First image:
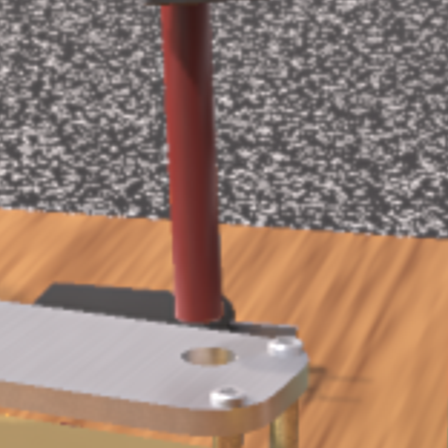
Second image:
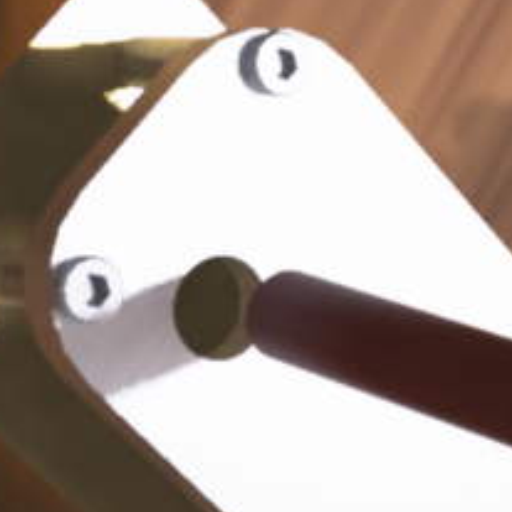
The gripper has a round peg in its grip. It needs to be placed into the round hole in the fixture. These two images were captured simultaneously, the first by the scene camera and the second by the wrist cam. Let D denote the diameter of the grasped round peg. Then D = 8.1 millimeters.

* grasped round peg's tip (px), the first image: (199, 318)
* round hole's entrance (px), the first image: (209, 356)
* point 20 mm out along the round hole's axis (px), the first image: (210, 241)
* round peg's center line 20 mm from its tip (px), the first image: (194, 199)
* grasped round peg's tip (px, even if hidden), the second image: (283, 313)
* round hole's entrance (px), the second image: (221, 308)
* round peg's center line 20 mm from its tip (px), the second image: (423, 362)
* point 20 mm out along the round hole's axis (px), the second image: (352, 328)
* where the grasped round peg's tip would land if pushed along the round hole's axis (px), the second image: (240, 307)
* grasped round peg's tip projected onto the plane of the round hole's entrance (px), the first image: (199, 357)
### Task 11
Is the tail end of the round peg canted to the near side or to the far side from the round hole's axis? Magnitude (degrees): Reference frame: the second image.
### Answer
far side, 2°
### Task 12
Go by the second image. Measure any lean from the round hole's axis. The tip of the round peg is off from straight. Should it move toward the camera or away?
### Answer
away
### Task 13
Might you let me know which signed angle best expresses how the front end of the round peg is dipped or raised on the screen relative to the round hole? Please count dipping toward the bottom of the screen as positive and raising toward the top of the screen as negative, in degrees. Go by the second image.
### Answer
-6°
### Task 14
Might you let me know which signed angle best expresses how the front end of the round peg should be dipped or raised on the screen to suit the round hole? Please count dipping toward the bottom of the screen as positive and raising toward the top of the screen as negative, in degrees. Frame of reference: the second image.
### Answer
+6°
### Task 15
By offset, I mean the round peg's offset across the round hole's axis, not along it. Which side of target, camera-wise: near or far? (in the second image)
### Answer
Far.
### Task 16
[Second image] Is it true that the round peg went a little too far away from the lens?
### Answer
Yes
